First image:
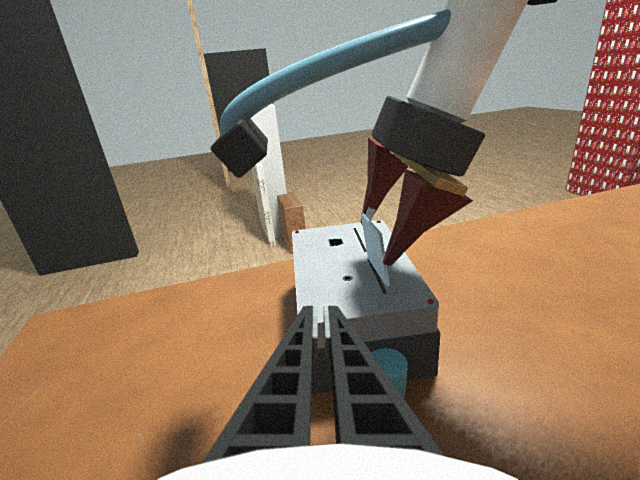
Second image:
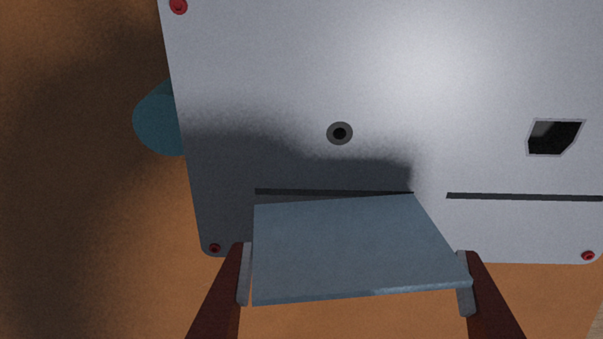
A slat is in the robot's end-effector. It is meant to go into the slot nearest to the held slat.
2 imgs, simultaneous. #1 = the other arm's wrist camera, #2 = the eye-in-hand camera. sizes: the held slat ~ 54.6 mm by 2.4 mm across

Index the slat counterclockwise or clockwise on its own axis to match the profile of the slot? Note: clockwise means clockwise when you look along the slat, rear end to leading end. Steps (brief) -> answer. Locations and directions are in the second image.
Across its leading end, its midline runs from [254, 207] to [412, 196]
Matched to the slot, that would run from [254, 204] to [412, 198]
So it's rolled about 2° counterclockwise
Answer: Clockwise

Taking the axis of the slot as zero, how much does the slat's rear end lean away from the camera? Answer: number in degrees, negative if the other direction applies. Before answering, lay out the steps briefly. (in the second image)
Leading end at [334, 201]
30 mm back along its center line: [354, 262]
If it were straight, that would be at [342, 269]
The difference has a component of 5.9 px closer to the camera
At about 2.55 px/mm, that's 5.9 / 2.55 = 2.3 mm
Its rear end leans asin(2.3 / 30) = 4° that way, so its leading end points farther from the camera
Answer: -4

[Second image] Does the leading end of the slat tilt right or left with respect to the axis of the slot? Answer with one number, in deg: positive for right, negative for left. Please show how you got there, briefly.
Leading end at [334, 201]
30 mm back along its center line: [354, 262]
If it were straight, that would be at [342, 269]
The difference has a component of 12.6 px right
At about 3.71 px/mm, that's 12.6 / 3.71 = 3.4 mm
Its rear end leans asin(3.4 / 30) = 7° that way, so its leading end points left
Answer: -7
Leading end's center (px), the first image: [377, 270]
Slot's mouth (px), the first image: [376, 274]
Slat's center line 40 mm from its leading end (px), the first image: [370, 223]
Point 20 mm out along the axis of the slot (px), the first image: [375, 252]
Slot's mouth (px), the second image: [334, 193]
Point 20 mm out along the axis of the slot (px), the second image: [338, 233]
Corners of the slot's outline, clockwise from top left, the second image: [254, 188], [414, 191], [412, 198], [254, 194]
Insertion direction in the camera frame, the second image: [0.00, -0.55, 0.84]
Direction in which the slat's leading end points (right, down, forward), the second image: [-0.10, -0.46, 0.88]
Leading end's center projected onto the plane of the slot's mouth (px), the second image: [334, 196]
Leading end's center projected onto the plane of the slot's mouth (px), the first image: [377, 274]
